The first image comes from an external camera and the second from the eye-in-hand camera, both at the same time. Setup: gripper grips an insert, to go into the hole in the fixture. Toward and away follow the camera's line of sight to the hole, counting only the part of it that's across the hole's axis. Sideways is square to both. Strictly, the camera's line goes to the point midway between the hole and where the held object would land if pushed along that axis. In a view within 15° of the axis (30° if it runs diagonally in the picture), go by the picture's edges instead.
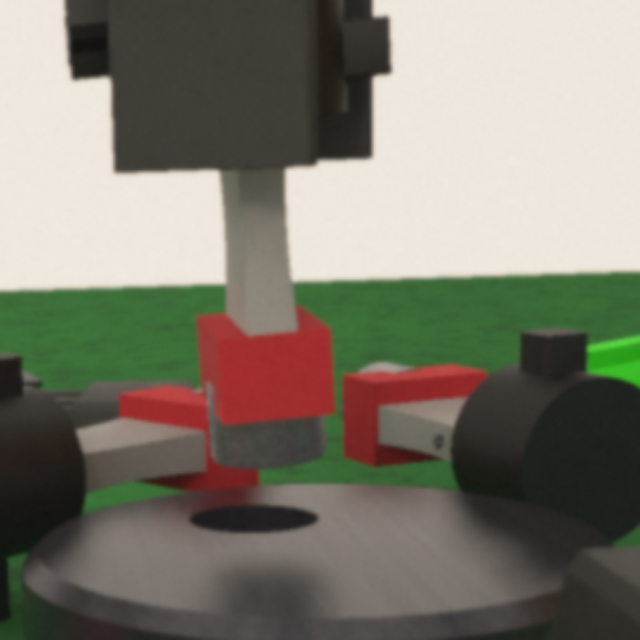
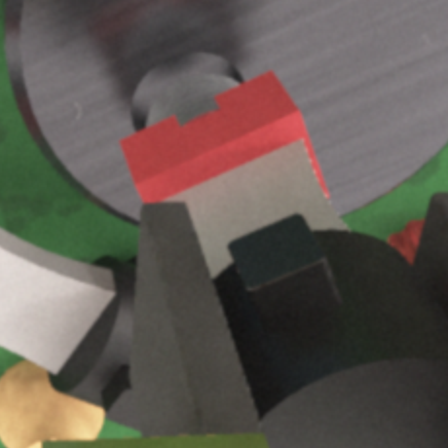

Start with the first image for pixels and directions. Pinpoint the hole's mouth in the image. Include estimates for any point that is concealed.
[253, 518]
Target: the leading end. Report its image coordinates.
[268, 455]
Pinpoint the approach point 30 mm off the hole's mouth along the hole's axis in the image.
[249, 268]
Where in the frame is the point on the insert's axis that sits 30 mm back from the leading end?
[252, 202]
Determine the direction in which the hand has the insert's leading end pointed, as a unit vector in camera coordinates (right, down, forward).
[0.10, 0.96, 0.25]
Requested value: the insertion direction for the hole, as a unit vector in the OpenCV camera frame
[0.04, 0.98, 0.21]
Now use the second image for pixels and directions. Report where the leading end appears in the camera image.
[198, 121]
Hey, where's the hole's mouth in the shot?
[189, 107]
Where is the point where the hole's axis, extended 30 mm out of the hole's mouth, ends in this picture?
[239, 231]
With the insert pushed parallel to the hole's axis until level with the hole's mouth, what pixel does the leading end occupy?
[187, 94]
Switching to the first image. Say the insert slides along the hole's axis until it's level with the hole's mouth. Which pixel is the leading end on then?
[269, 518]
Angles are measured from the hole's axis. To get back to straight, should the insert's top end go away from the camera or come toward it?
Away
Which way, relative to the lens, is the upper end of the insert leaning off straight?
Toward the lens
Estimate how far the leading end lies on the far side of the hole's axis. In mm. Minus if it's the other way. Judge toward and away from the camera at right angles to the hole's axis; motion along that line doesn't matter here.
-0.1
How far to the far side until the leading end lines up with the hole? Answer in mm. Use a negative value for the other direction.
0.1
